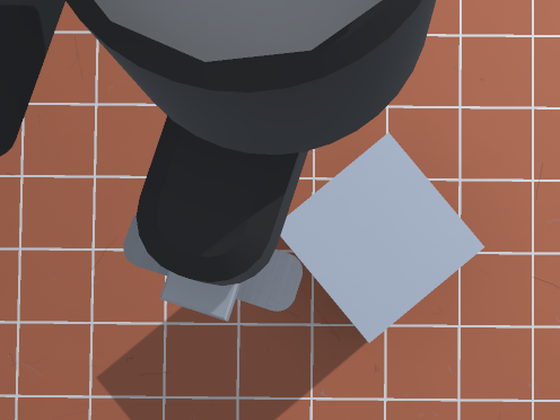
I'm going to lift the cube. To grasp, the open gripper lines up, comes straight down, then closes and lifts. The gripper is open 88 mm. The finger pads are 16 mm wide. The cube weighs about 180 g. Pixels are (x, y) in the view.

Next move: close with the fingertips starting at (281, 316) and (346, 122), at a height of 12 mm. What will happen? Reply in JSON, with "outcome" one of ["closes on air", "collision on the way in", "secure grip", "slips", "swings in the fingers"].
{"outcome": "slips"}
